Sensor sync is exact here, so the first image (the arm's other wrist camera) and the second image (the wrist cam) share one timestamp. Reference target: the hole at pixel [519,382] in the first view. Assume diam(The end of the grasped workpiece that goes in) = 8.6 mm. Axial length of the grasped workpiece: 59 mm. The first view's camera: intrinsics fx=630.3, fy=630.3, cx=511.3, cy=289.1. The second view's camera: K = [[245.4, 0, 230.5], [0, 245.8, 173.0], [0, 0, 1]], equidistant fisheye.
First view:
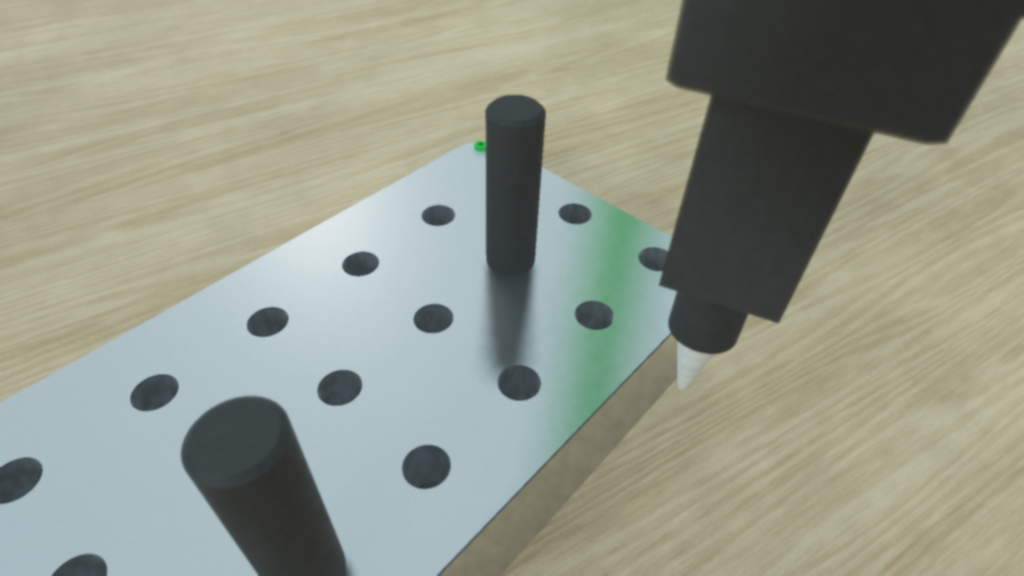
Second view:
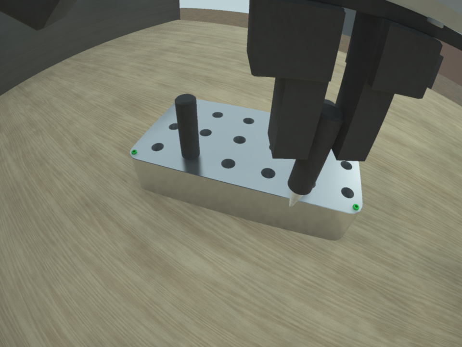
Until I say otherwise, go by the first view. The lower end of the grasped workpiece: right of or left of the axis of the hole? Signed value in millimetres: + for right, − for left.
32.4
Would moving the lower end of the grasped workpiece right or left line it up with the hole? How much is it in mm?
32.4 mm left
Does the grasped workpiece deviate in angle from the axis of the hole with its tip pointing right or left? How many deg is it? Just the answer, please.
0 degrees
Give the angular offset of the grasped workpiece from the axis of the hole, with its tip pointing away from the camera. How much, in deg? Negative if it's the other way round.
-4
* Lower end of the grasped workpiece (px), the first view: [681, 386]
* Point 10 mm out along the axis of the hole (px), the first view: [521, 353]
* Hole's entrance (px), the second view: [268, 173]
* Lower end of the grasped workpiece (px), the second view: [290, 205]
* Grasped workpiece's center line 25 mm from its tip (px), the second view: [305, 172]
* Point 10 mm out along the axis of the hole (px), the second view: [270, 161]
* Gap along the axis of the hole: 7.6 mm
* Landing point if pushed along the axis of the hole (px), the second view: [287, 213]
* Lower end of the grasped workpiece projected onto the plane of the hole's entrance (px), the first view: [673, 408]
